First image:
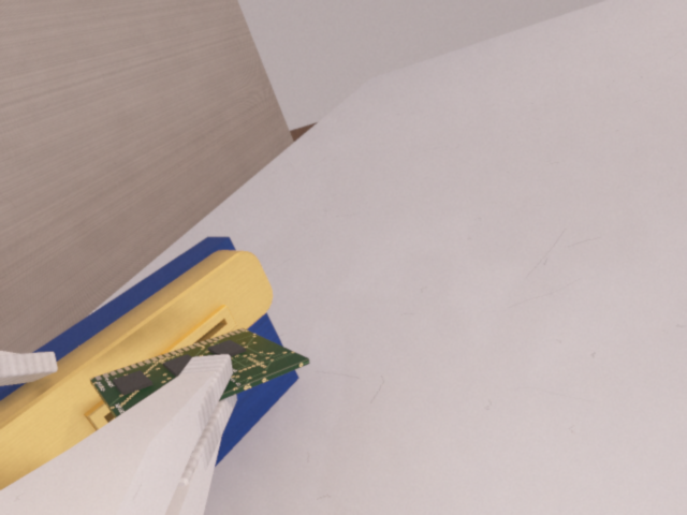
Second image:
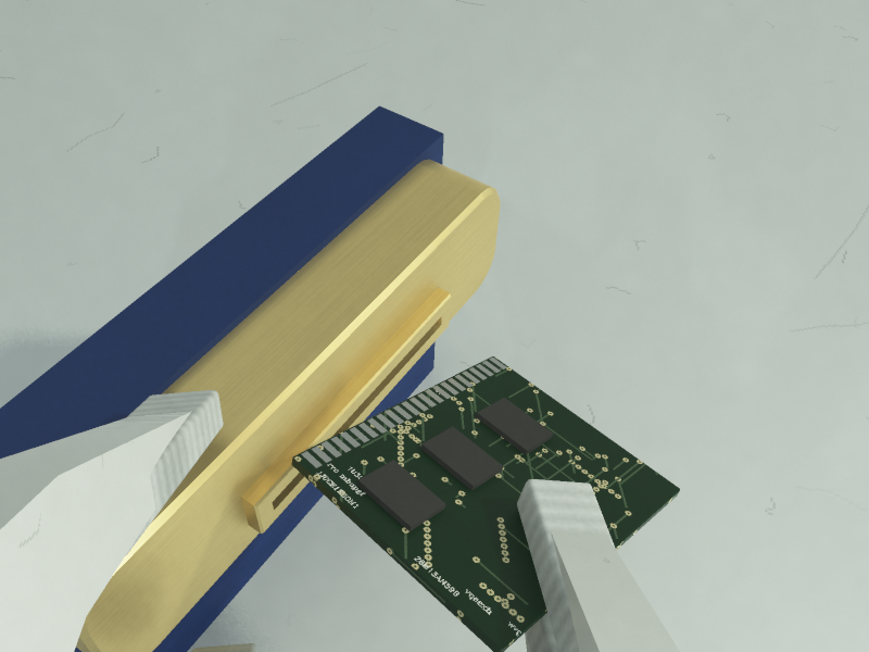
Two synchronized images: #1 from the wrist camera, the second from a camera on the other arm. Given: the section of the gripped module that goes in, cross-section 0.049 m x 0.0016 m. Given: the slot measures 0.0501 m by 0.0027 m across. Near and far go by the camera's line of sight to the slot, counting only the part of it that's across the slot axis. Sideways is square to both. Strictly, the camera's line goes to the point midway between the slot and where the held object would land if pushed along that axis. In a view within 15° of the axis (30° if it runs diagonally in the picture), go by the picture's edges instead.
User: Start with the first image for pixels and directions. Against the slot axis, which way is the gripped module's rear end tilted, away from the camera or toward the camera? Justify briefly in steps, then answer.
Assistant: If it were straight, the gripped module would be seen about 31° from end-on
It's seen about 24° from end-on
Its rear end leans 31 - 24 = 7° toward the camera, so its leading end points away from the camera
Answer: toward
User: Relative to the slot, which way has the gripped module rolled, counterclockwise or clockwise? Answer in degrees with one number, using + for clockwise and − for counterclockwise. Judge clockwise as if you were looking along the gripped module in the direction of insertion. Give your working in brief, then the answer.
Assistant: Across its leading end, its midline runs from (91, 380) to (241, 330)
Matched to the slot, that would run from (102, 402) to (234, 310)
So it's rolled about 19° clockwise
Answer: 19
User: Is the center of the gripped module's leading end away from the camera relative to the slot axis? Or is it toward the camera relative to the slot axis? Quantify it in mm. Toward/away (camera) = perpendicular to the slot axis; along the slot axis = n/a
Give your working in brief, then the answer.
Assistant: The first image: leading end at (173, 353), slot at (171, 365)
The second image: leading end at (402, 403), slot at (364, 405)
Let g be the gap along the axis, d the offset away from the first image's camera, and s the offset downward in the first image
s ≈ -4.0 mm
In the first image it looks -1.1 mm out along the axis: 0.52 g + 0.85 d + 0.02 s = -1.1
In the second image it looks 5.5 mm out along the axis: 0.93 g + 0.37 d + 0.03 s = 5.5
Solving: g = 8.6 mm, d = -6.5 mm
Answer: toward, 6.5 mm
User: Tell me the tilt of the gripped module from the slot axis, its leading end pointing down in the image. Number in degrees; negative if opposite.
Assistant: -7
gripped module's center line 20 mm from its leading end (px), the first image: (196, 370)
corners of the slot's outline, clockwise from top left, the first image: (103, 416), (224, 318), (227, 323), (108, 423)
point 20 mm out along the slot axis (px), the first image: (204, 377)
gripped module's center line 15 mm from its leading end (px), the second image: (467, 455)
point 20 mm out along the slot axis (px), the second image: (457, 459)
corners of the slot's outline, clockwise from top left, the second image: (441, 315), (441, 324), (273, 510), (272, 502)
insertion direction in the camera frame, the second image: [-0.83, -0.44, 0.35]
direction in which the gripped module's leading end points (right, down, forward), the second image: [-0.72, -0.51, 0.47]
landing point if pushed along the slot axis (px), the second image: (362, 380)
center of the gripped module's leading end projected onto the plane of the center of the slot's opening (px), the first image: (160, 348)
